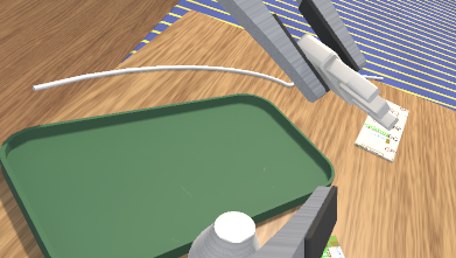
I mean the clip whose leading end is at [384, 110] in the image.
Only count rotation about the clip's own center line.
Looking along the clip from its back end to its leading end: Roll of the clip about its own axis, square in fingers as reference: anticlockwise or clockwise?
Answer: clockwise

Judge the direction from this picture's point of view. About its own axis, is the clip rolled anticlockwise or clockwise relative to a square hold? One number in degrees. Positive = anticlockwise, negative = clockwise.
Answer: 18

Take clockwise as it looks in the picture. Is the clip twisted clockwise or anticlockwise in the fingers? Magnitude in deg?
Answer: anticlockwise, 18°
